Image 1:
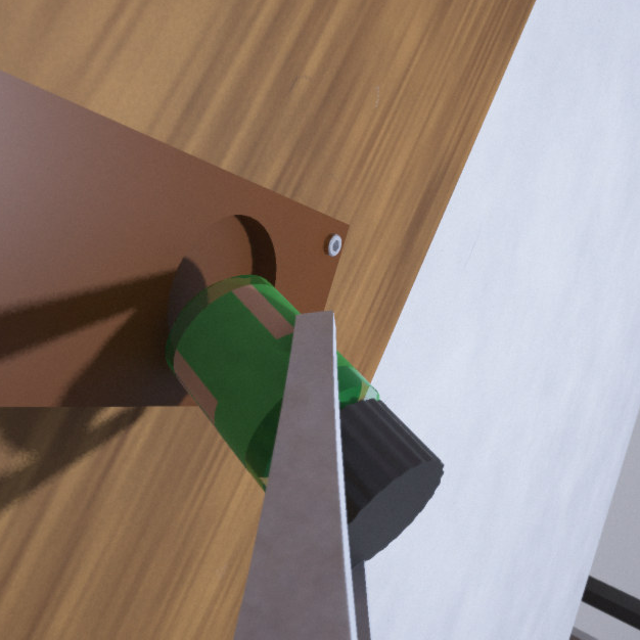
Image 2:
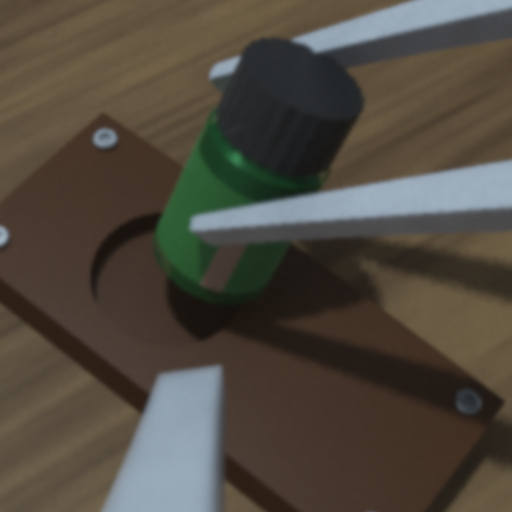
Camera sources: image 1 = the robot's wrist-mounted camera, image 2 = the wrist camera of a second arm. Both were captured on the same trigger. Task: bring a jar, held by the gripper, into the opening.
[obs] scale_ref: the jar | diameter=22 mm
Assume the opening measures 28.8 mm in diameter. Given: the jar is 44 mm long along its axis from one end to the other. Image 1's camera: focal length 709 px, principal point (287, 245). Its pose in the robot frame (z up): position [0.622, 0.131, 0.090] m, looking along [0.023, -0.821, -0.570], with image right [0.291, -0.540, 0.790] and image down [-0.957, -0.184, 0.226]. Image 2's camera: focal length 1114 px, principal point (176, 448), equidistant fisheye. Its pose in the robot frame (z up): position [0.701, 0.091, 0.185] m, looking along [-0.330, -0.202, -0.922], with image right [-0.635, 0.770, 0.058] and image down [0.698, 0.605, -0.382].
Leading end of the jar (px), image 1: (216, 320)
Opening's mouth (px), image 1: (226, 292)
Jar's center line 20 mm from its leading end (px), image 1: (285, 399)
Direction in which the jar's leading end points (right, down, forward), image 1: [-0.59, -0.55, 0.59]
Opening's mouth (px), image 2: (168, 277)
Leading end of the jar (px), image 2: (206, 265)
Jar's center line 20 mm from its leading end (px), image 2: (248, 185)
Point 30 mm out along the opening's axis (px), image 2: (178, 180)
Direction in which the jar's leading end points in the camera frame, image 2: [-0.33, 0.57, 0.75]
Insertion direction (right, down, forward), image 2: [-0.06, 0.38, 0.92]
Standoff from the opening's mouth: 3.5 mm
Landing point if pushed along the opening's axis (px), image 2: (205, 275)
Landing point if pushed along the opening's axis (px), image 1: (201, 314)
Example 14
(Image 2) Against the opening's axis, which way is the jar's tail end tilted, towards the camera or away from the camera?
Away
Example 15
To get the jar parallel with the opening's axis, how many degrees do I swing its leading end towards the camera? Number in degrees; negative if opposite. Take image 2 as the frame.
-16.4
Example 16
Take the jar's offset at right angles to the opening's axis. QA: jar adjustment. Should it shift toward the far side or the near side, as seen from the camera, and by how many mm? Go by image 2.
Near side, 1.2 mm
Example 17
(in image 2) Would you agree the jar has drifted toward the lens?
No
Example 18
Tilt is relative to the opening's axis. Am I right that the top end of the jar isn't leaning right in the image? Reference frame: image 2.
No
